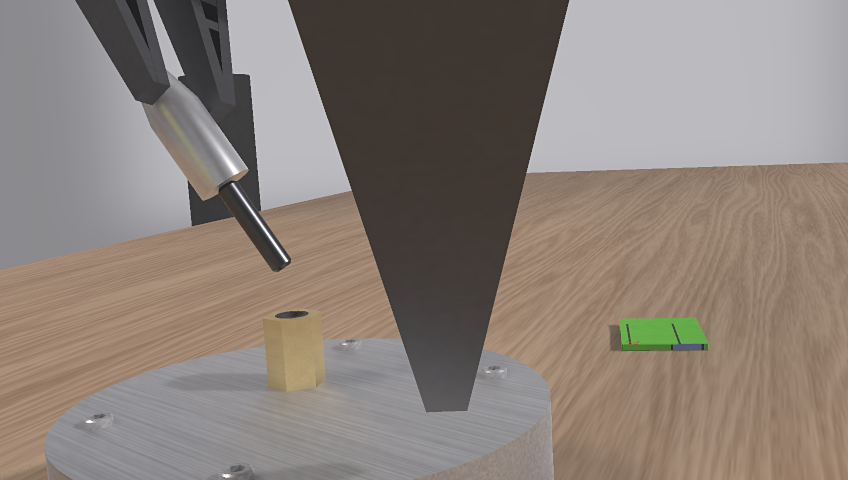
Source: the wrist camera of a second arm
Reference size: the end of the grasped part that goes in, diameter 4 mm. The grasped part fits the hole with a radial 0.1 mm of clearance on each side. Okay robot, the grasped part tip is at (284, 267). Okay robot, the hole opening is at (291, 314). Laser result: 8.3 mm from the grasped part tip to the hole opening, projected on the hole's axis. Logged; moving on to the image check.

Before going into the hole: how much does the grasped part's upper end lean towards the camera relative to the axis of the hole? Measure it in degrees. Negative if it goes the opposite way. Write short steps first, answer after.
If it were straight, the grasped part would be seen about 81° from end-on
It's seen about 91° from end-on
Its upper end leans 91 - 81 = 10° farther from the camera, so its bottom points closer to the camera
Answer: -10
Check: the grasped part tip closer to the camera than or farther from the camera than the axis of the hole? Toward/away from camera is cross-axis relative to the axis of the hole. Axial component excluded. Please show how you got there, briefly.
Bottom at (284, 267), hole at (291, 314)
Gap along the axis ≈ 8.3 mm
Pushed straight in, it lands at (287, 313)
Its miss has a component of 1.6 px farther from the camera
Scale that way ≈ 1.15 px/mm
Offset = 1.6 / 1.15 = 1.4 mm
Answer: farther
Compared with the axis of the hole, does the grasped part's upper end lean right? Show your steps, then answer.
Bottom at (284, 267)
30 mm back along its center line: (186, 129)
If it were straight, that would be at (270, 97)
The difference has a component of 87.9 px left
At about 5.82 px/mm, that's 87.9 / 5.82 = 15.1 mm
Its upper end leans asin(15.1 / 30) = 30° that way, so its bottom points right
Answer: no
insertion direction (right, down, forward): [0.06, 0.99, 0.14]
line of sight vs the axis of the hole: 78°
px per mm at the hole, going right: 5.7
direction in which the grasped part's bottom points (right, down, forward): [0.57, 0.82, 0.04]
